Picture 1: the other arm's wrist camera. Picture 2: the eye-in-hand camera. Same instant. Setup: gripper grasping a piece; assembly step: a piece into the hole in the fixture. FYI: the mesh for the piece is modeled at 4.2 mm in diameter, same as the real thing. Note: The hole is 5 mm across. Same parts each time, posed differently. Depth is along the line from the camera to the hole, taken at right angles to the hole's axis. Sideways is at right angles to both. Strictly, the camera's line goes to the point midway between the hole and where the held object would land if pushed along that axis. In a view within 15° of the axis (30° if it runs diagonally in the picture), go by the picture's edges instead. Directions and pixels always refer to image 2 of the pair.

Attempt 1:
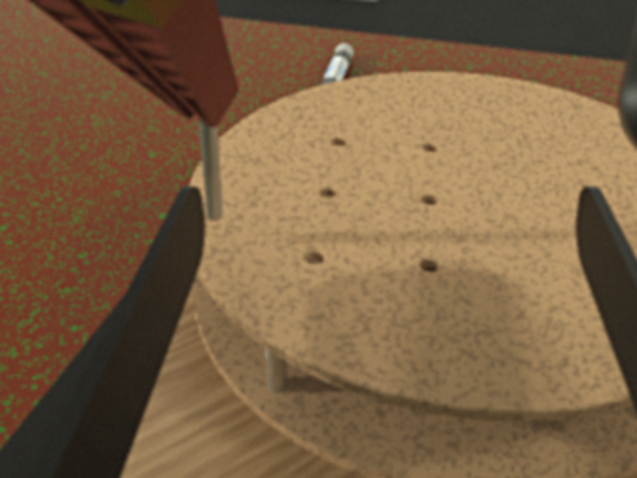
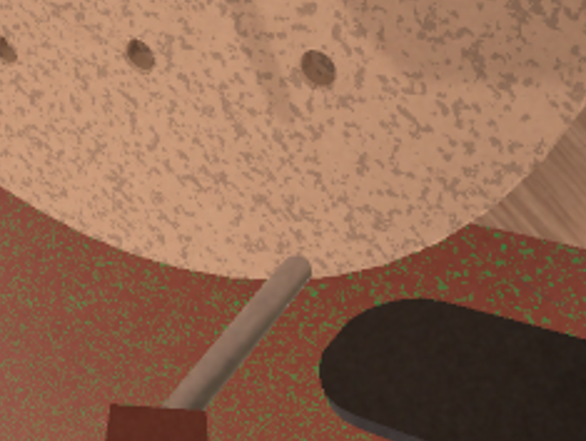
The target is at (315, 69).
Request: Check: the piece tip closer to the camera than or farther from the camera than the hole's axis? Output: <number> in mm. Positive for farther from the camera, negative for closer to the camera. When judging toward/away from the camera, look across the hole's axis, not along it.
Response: +20.6
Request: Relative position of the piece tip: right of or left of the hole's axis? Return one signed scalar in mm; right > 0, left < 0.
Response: +15.9
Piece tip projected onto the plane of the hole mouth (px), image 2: (330, 232)

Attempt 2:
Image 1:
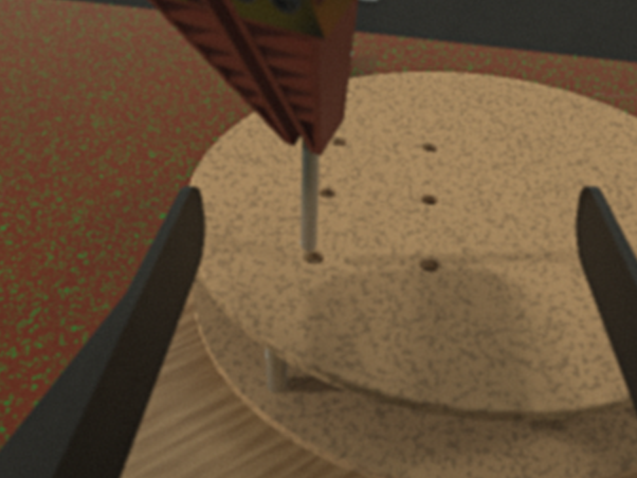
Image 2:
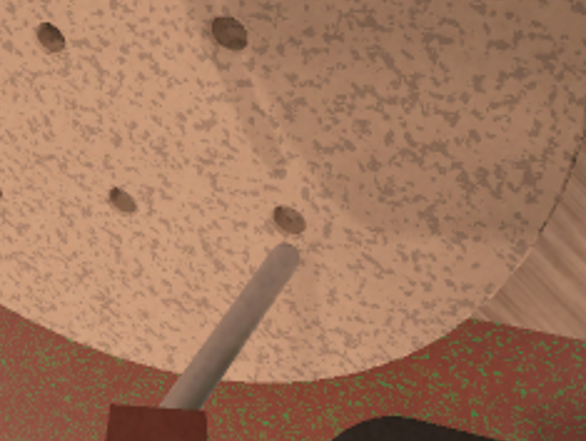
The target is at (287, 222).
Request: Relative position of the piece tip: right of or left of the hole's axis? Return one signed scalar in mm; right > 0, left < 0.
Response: +2.5
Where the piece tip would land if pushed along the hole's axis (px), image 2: (304, 230)
